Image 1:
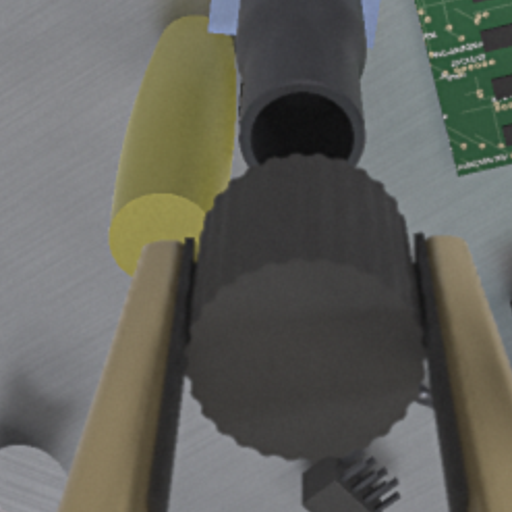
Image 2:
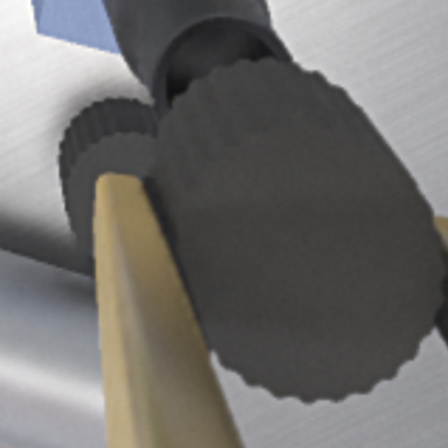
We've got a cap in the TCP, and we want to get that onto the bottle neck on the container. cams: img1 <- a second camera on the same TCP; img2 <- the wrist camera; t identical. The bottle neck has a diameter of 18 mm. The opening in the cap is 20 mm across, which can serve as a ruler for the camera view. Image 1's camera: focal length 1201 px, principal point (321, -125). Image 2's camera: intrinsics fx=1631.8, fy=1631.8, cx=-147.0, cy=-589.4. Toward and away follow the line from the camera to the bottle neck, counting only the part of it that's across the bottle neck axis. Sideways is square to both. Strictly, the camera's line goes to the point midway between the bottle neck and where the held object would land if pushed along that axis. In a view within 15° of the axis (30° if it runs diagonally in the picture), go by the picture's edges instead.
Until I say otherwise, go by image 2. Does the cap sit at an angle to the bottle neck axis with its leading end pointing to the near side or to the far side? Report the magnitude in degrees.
0°

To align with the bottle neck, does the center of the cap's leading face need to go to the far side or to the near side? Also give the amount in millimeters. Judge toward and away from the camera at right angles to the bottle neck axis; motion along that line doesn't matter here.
1 mm to the near side
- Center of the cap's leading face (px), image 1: (304, 246)
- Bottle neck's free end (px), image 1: (302, 139)
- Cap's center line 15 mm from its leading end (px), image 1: (305, 329)
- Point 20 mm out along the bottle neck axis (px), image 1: (303, 220)
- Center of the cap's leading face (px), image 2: (267, 180)
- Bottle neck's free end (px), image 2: (226, 89)
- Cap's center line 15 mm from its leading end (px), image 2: (297, 239)
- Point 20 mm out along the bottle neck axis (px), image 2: (256, 148)
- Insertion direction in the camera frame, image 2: [0.06, 0.09, 0.99]
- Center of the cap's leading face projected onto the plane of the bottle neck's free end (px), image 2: (225, 97)
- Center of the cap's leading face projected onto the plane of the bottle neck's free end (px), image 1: (302, 133)
